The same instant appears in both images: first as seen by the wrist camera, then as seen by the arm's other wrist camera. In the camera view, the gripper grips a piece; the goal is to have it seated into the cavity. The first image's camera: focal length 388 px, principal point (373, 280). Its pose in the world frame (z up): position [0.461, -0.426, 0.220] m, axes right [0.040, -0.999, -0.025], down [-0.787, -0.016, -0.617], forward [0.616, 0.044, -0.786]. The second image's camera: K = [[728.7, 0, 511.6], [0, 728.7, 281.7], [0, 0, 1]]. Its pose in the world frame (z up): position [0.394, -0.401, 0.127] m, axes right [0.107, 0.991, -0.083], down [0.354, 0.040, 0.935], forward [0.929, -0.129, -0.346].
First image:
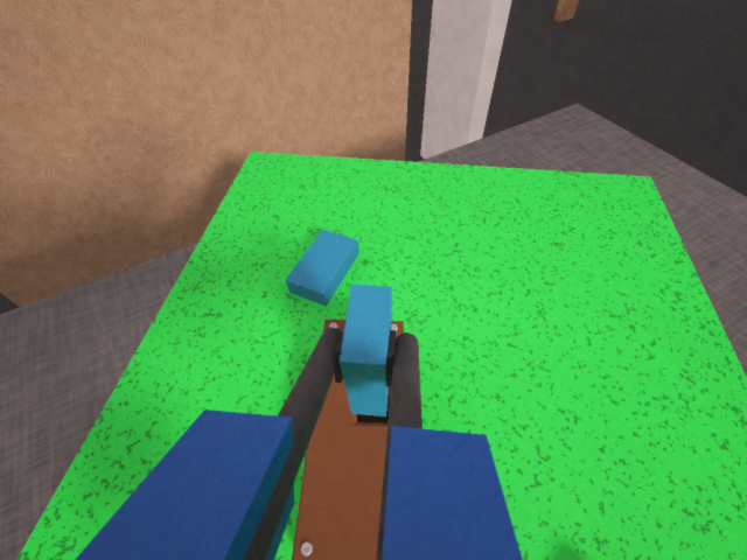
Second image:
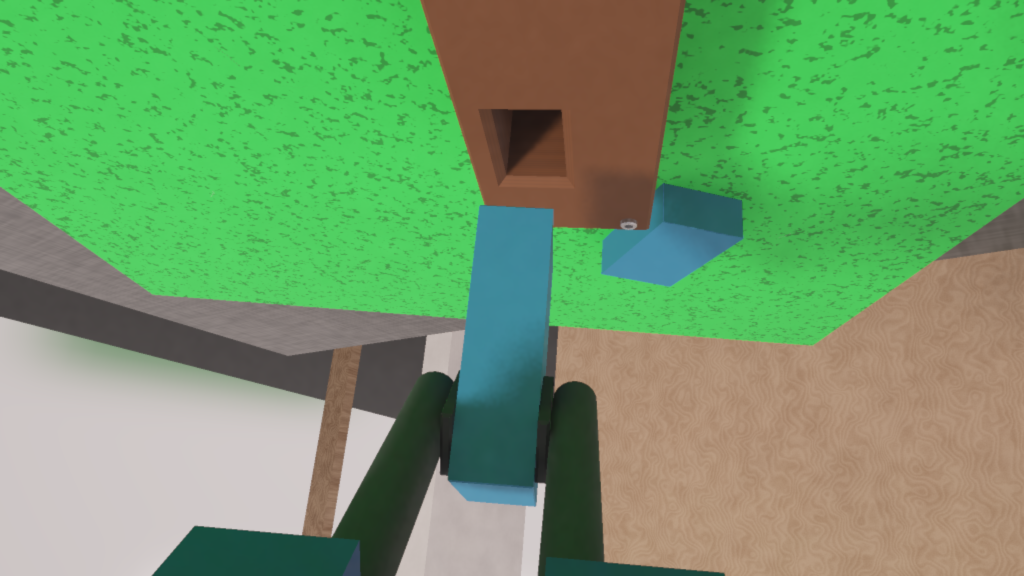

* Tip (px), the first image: (372, 381)
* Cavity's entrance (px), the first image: (373, 390)
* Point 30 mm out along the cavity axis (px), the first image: (372, 361)
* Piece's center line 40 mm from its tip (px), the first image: (368, 336)
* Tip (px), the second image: (519, 239)
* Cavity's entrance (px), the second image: (530, 152)
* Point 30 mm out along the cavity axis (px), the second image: (519, 280)
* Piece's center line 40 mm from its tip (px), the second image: (501, 439)
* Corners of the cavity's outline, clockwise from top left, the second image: (489, 114), (560, 115), (566, 184), (505, 183)
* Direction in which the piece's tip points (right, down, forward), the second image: [0.09, -0.92, 0.38]
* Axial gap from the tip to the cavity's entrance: 23.4 mm
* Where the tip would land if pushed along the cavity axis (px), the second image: (528, 138)
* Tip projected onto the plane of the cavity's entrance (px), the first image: (373, 402)
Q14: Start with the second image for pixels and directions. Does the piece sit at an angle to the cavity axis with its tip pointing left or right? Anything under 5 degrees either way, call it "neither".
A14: neither
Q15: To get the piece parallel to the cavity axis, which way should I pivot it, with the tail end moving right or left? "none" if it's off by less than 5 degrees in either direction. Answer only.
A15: none
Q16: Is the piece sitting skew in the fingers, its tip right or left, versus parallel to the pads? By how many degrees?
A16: 0 degrees
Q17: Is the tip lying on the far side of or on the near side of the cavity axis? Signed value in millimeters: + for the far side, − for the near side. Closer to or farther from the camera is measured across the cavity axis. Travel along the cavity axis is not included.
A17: -5.5
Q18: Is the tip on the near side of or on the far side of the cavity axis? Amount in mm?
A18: Near side, 5.5 mm
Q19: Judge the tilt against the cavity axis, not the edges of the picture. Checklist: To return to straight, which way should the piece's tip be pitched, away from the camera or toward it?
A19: The tip should be pitched 2° toward the camera.
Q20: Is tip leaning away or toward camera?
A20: away
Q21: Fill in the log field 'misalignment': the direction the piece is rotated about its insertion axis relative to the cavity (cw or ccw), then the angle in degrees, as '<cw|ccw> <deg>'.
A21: cw 3
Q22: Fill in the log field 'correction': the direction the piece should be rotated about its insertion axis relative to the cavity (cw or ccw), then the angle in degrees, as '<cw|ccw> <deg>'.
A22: ccw 3
